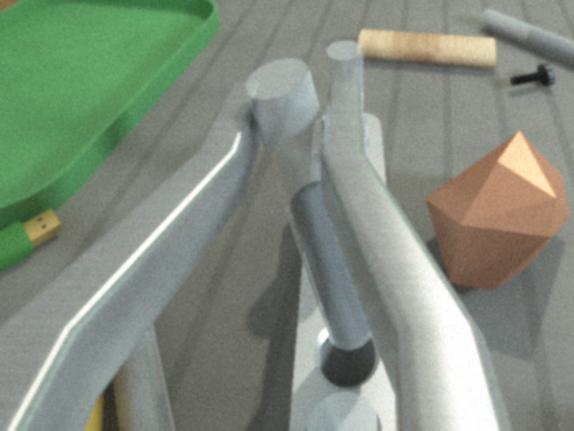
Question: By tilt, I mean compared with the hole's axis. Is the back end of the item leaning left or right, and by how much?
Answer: Left, 11°
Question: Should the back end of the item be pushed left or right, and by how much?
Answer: Right, 11°
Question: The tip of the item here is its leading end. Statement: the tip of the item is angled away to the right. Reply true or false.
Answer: true
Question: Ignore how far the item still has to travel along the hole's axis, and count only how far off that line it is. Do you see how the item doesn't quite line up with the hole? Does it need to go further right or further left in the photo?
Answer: It needs to go further left.
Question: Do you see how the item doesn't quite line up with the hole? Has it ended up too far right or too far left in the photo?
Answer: It's ended up too far right.
